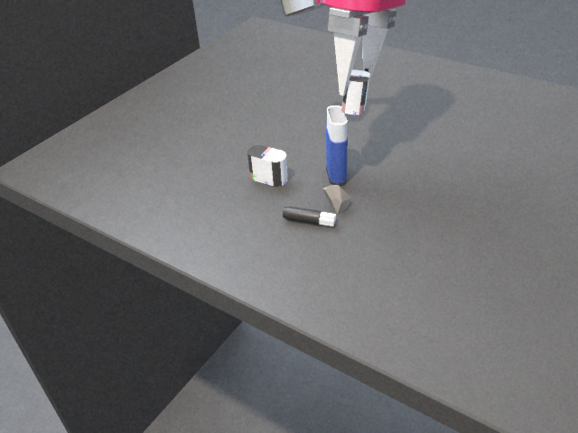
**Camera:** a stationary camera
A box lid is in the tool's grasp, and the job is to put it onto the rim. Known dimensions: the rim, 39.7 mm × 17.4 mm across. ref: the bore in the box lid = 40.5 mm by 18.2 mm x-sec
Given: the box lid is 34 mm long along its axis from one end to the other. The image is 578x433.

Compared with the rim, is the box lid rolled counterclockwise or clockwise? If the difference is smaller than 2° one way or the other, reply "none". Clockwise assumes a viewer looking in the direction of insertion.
Clockwise
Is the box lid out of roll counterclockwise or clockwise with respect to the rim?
Clockwise
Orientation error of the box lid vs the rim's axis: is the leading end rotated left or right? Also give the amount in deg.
Left, 5.8°
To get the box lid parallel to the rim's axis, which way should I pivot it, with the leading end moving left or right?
Right
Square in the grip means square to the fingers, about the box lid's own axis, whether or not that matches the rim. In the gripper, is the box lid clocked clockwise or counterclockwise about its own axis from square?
Counterclockwise
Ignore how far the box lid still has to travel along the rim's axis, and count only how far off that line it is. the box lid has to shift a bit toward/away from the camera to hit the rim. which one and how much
toward, 4.2 mm
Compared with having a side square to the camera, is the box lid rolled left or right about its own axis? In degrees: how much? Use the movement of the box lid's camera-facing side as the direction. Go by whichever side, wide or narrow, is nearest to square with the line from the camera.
Left, 3.2°
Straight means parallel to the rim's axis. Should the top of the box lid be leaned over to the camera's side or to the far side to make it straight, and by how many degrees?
To the camera's side, 12.2 degrees.
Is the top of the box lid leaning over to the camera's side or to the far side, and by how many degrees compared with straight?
To the far side, 12.2 degrees.
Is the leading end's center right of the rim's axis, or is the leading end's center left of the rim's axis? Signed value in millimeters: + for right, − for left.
+17.5
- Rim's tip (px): (336, 115)
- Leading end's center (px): (353, 108)
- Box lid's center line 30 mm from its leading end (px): (357, 79)
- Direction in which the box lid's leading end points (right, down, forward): [-0.07, 0.87, 0.48]
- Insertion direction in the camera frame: [0.05, 0.76, 0.65]
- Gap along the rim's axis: 5.8 mm
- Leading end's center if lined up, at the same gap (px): (336, 110)
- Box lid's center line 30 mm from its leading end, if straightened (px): (354, 81)
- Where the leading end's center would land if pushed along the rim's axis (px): (353, 112)
